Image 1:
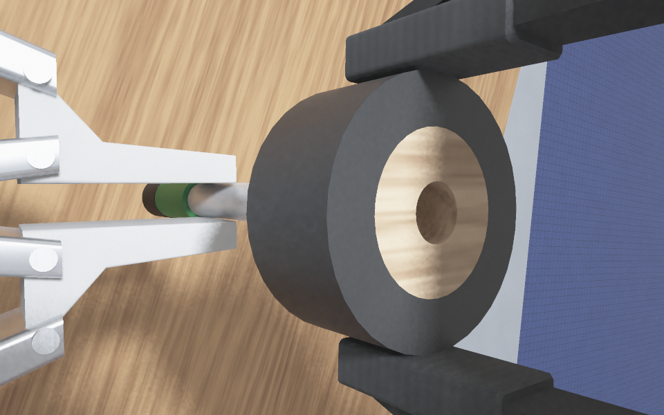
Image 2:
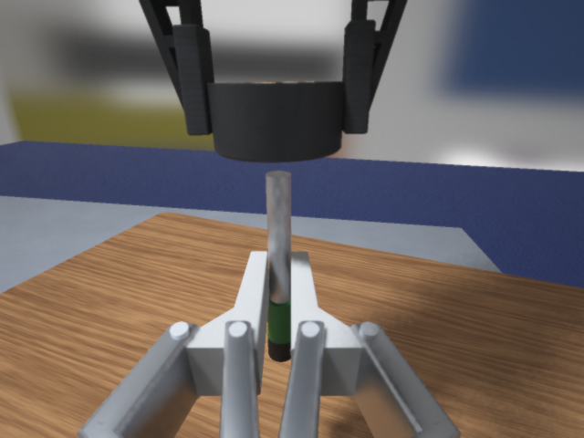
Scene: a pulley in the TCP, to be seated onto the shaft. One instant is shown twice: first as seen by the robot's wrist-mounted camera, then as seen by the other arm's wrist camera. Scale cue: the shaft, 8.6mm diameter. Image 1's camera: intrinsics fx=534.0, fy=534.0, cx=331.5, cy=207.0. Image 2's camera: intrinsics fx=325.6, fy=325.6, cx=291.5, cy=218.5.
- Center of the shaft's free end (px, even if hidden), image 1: (323,206)
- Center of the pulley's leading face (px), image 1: (347,209)
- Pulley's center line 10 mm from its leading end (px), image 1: (389,211)
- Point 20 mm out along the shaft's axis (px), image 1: (402,210)
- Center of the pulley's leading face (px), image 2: (278,148)
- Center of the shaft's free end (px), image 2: (278,174)
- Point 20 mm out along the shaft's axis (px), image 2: (277,111)
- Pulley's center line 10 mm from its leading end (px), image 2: (277,115)
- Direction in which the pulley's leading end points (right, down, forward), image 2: [0.02, 0.92, 0.40]
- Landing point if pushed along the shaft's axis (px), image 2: (278,175)
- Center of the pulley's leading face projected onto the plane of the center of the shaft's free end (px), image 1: (315,207)
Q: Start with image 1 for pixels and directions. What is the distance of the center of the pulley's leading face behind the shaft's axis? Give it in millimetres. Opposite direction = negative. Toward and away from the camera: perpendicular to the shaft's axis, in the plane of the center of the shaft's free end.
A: -2
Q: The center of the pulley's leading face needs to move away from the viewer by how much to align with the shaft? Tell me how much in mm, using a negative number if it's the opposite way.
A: 2
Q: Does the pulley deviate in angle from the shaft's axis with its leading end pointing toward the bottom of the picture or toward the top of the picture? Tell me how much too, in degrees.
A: 0.9 degrees down
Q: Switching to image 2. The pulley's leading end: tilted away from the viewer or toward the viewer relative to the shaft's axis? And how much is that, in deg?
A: 0.1 degrees toward
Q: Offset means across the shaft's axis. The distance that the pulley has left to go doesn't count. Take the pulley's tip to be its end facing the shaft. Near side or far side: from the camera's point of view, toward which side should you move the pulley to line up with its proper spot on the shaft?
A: Far side
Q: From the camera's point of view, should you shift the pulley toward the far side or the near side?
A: The far side
